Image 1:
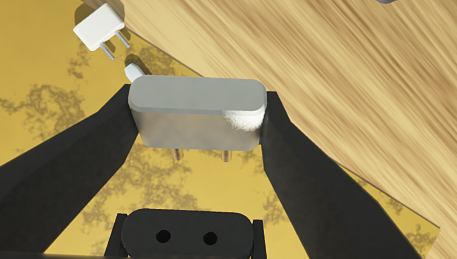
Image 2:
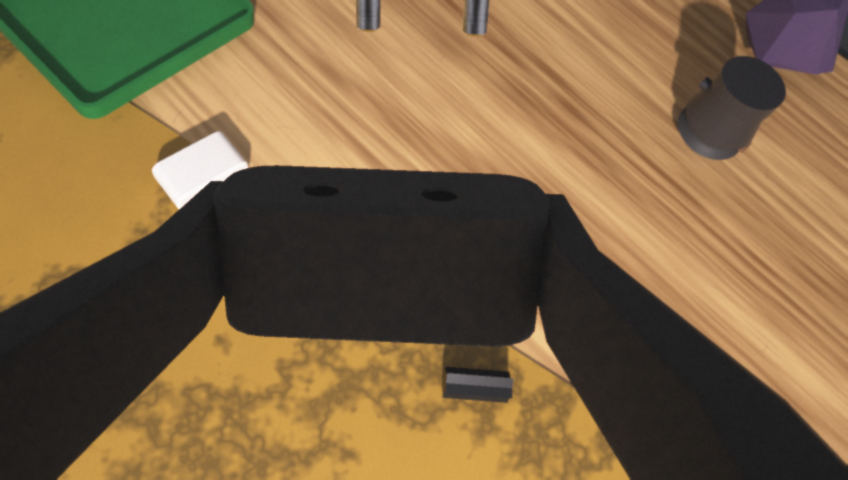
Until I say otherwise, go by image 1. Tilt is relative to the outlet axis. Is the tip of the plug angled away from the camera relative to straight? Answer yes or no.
yes
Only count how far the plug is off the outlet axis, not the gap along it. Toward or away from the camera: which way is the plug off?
Away from the camera
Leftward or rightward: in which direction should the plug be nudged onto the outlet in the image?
Leftward
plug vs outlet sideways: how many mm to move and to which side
9.3 mm, left
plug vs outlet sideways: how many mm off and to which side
9.3 mm, right
